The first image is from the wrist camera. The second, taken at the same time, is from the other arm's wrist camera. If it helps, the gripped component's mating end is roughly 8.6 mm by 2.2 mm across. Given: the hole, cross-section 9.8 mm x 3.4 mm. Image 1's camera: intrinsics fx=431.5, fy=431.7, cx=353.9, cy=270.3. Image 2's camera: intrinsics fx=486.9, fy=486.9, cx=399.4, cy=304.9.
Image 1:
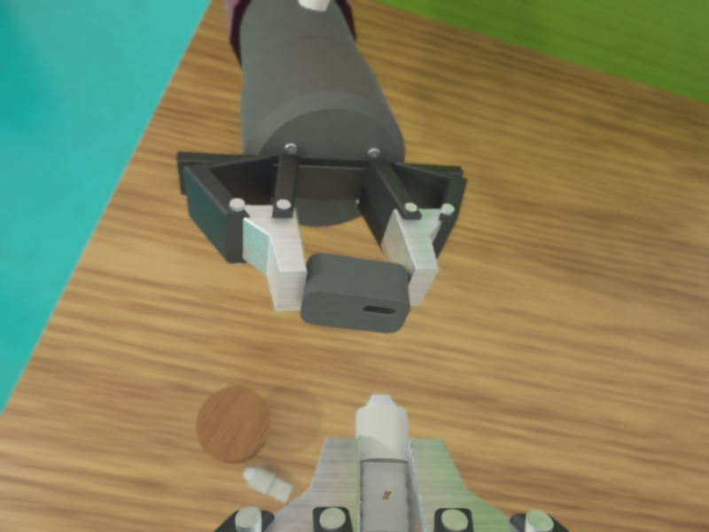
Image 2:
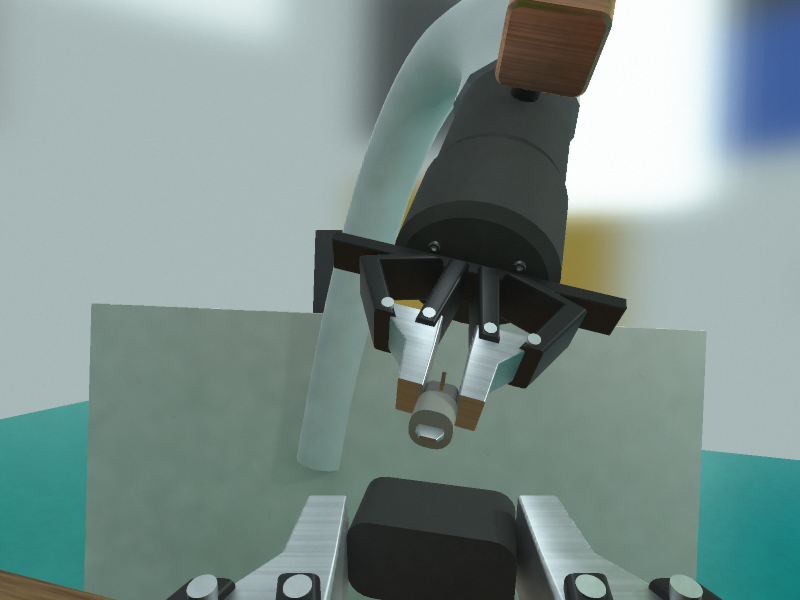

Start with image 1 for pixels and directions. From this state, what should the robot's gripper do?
Twist the gripped component 8° clockwise, as seen from its back end. Move the gripped component 0.5 mm right. Then guide it straight in.

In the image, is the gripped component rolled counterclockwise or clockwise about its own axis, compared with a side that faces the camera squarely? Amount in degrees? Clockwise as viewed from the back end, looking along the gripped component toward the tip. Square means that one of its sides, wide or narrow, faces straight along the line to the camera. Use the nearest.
Clockwise, 7°

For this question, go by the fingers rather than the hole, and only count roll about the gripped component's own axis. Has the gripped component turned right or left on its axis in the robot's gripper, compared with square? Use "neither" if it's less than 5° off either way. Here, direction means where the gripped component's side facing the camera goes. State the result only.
neither
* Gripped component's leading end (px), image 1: (380, 395)
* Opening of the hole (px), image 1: (379, 311)
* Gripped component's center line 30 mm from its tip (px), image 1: (384, 517)
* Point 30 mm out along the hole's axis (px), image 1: (382, 399)
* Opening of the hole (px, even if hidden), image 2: (407, 502)
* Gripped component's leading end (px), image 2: (427, 439)
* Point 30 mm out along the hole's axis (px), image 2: (426, 436)
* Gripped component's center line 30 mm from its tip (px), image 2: (440, 394)
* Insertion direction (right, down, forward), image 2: [-0.21, 0.26, -0.94]
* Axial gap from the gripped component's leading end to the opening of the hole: 28.9 mm
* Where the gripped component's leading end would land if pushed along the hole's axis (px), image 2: (408, 503)
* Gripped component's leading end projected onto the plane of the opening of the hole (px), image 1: (377, 311)
